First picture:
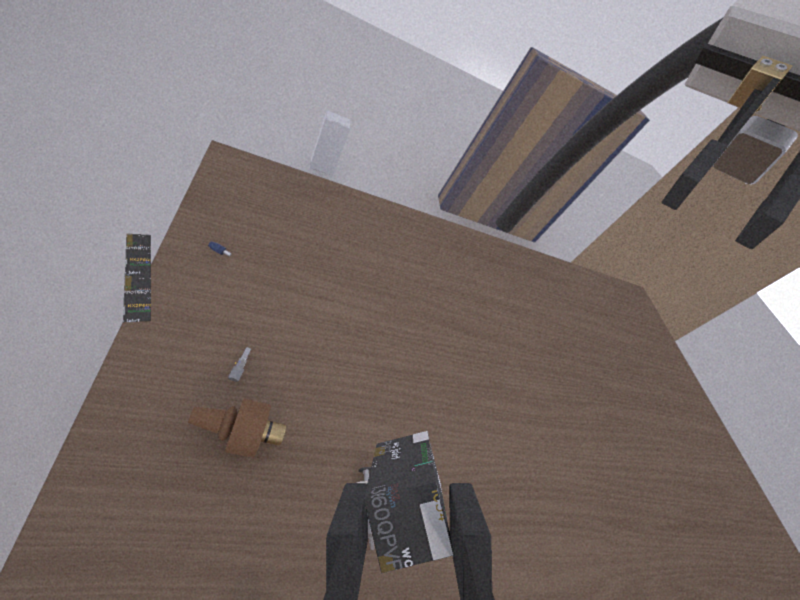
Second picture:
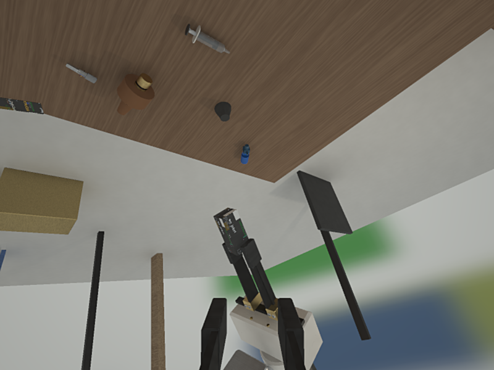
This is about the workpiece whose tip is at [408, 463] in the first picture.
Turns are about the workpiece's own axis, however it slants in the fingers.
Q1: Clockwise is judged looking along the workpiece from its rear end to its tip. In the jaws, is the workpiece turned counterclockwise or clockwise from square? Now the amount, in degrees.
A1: counterclockwise, 13.8°
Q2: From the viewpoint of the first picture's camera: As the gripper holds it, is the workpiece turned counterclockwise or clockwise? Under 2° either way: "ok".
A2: counterclockwise
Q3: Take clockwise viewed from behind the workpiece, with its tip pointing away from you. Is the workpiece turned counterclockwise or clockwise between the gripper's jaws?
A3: counterclockwise
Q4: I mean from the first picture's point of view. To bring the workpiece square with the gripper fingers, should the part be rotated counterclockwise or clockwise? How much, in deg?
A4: clockwise, 13.8°
